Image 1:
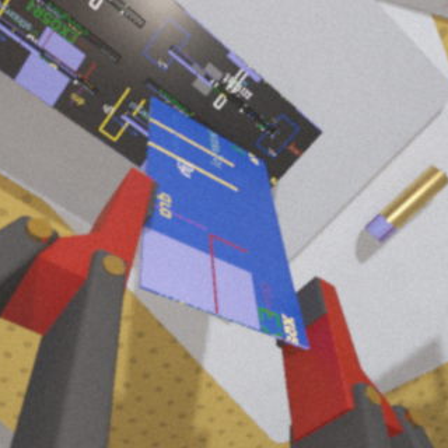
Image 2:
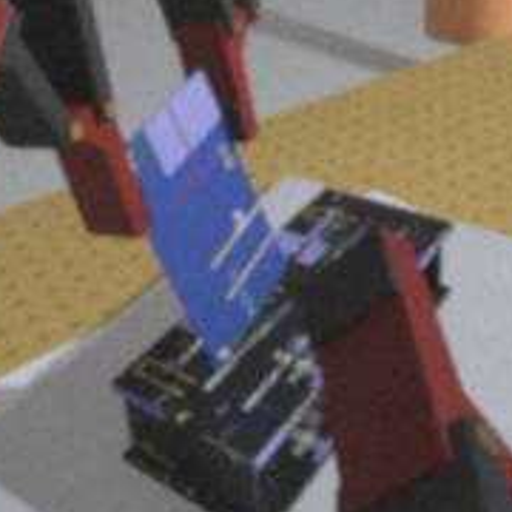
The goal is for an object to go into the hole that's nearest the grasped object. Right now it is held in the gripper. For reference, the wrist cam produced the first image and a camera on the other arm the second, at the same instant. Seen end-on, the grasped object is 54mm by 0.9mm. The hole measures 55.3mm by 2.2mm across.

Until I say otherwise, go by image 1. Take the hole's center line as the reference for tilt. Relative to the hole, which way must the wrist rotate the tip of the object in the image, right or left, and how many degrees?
Left, 6 degrees

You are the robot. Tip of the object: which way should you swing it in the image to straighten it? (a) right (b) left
b

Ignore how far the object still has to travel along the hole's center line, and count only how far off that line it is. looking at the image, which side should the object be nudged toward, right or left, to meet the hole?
left

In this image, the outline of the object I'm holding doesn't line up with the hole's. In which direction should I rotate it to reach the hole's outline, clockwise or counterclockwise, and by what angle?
Clockwise, 5°.

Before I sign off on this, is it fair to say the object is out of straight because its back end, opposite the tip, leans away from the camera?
Yes

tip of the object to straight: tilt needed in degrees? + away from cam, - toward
+16°
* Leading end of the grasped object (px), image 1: (211, 131)
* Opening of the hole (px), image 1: (201, 124)
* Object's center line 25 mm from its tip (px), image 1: (215, 172)
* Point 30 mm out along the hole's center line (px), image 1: (207, 146)
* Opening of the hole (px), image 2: (253, 343)
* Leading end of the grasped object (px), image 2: (254, 316)
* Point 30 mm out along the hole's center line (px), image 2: (248, 275)
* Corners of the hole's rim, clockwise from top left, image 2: (290, 301), (295, 303), (212, 390), (206, 388)
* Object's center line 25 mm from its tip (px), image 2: (228, 261)
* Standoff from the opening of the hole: 14.4 mm
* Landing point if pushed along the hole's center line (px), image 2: (256, 348)
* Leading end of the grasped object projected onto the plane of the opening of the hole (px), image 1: (207, 122)

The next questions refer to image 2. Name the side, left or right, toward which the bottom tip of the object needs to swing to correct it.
left

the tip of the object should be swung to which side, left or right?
left
